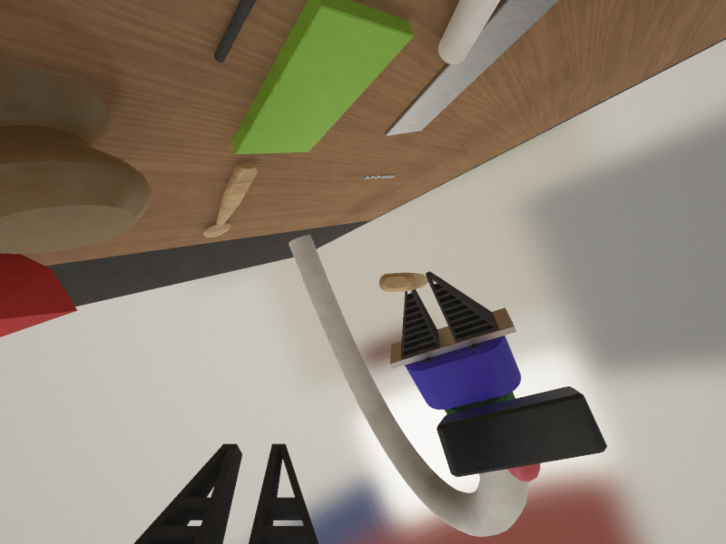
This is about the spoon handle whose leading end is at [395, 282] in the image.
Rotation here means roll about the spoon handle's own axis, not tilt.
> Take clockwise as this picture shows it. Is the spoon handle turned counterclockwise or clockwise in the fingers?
clockwise
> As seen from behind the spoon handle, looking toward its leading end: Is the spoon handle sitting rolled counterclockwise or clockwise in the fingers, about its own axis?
counterclockwise
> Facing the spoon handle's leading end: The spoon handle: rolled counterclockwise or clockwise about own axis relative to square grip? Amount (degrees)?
18° clockwise
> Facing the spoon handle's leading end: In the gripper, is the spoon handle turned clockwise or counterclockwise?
clockwise
